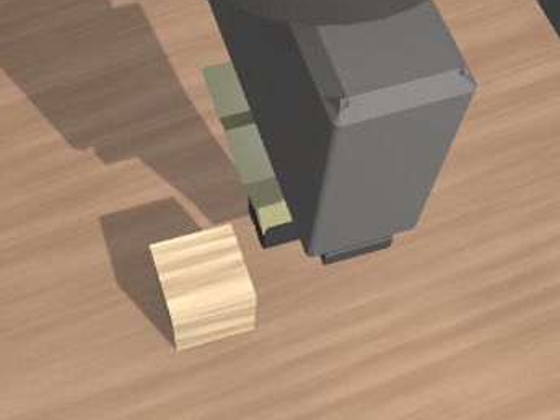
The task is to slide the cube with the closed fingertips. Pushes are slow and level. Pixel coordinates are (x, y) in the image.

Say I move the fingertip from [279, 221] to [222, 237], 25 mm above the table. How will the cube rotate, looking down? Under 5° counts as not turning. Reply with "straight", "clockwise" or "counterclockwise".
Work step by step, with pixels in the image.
In the image, it goes mostly left.
The center of mass is at [203, 288]. Projected to the push's height, it's at [202, 277].
The push's line passes above the center of mass.
Pushing left, above the center of mass, turns it counterclockwise.
Answer: counterclockwise
